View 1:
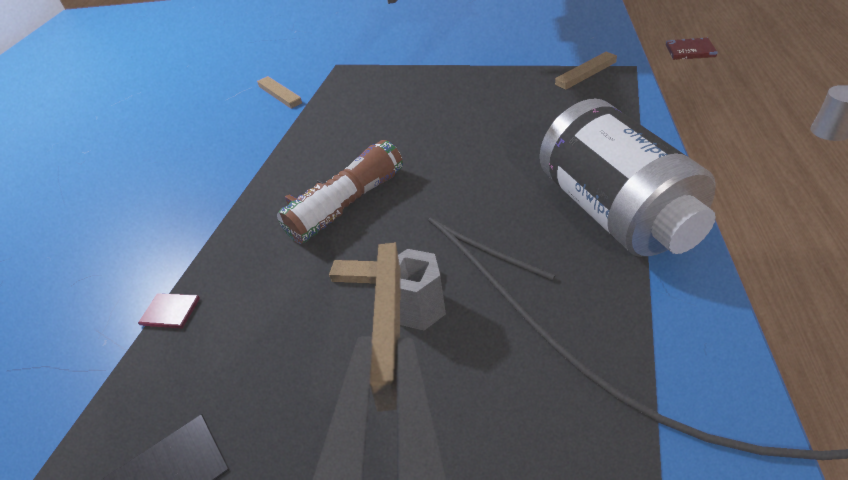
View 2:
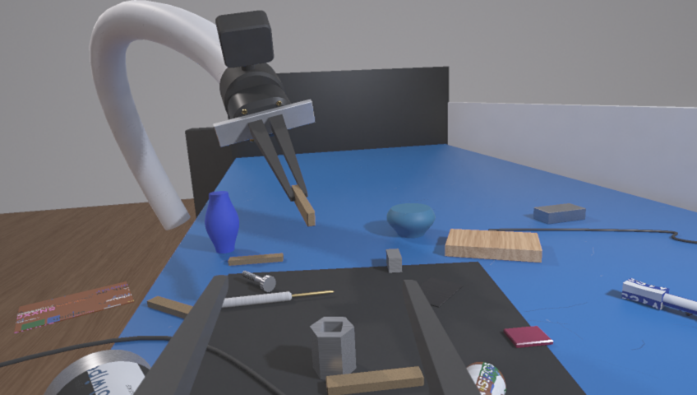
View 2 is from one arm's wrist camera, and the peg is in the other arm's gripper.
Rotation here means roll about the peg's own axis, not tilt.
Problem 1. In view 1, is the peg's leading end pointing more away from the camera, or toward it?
Away
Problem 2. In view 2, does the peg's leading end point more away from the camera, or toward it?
Toward
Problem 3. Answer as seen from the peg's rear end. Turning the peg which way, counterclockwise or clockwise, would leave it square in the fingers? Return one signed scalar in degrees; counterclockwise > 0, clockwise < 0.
-10
